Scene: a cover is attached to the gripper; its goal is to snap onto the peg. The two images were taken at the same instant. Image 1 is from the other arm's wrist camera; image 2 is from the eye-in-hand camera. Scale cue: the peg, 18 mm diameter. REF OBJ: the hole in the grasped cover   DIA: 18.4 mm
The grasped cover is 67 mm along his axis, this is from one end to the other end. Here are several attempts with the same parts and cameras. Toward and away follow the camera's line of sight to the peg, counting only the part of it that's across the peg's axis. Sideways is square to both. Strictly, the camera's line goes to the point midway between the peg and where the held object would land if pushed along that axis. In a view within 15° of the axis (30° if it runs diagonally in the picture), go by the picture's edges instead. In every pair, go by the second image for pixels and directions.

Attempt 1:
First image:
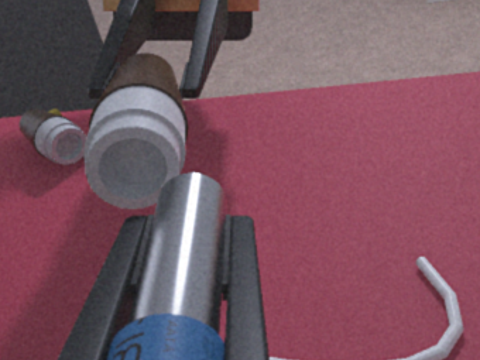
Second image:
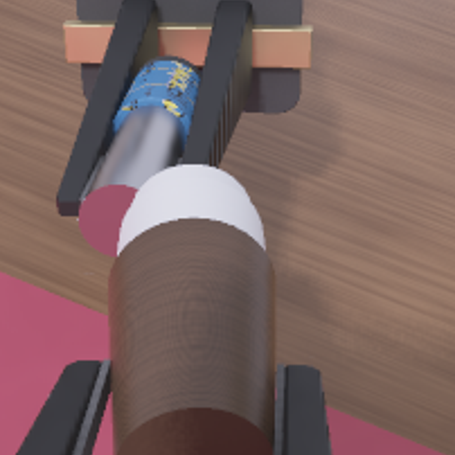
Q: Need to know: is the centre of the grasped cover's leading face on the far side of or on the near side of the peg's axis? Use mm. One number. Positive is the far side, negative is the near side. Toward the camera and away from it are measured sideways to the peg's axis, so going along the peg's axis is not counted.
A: -10
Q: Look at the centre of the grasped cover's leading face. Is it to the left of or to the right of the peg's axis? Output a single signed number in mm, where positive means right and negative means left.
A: 14
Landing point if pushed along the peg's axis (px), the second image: (195, 201)

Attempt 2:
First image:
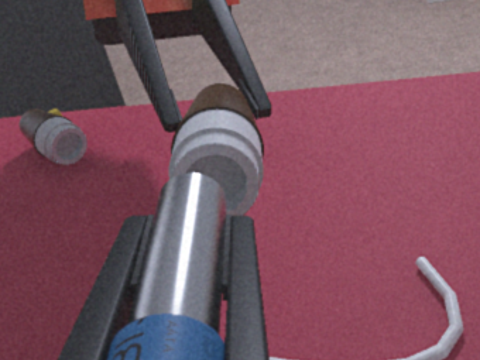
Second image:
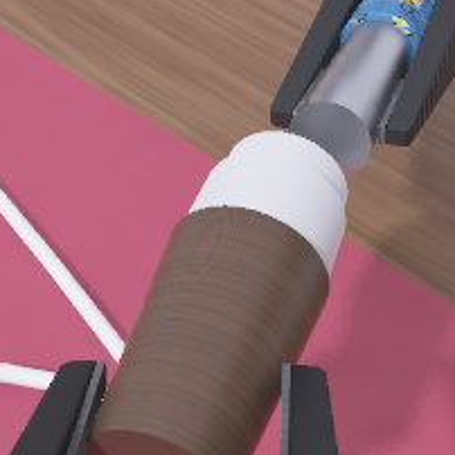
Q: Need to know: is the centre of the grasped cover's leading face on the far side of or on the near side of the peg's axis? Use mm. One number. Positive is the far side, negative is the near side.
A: 5
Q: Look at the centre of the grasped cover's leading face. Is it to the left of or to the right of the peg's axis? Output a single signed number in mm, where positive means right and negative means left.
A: -3
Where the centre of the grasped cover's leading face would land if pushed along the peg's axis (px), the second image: (305, 150)
